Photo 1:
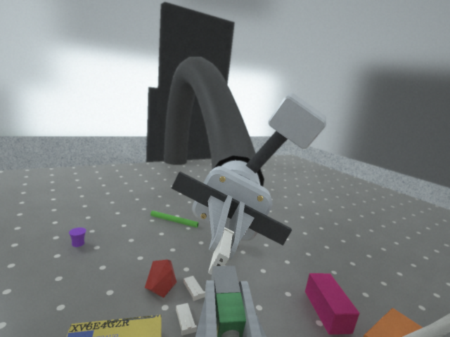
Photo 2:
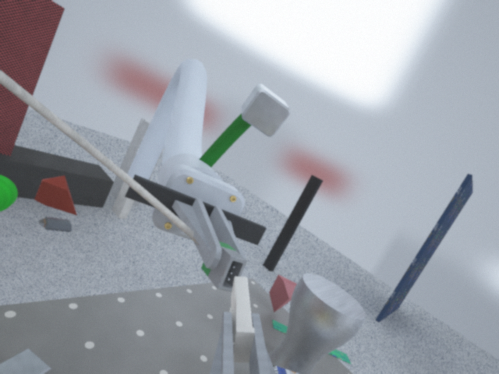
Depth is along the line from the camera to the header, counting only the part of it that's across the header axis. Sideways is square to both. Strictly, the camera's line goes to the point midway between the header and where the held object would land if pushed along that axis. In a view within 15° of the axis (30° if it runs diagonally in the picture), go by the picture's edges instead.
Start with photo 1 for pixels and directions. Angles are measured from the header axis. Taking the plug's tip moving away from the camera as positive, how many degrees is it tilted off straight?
-22°
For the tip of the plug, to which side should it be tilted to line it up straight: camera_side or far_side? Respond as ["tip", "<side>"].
["tip", "far_side"]
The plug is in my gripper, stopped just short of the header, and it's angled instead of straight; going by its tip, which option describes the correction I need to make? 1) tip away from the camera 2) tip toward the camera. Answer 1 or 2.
1
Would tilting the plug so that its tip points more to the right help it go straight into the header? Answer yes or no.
yes
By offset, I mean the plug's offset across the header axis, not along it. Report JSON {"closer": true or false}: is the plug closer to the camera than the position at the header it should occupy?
{"closer": false}
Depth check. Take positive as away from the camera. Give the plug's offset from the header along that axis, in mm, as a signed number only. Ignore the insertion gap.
+2.2
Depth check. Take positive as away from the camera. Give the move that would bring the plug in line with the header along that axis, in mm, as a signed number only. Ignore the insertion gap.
-2.2
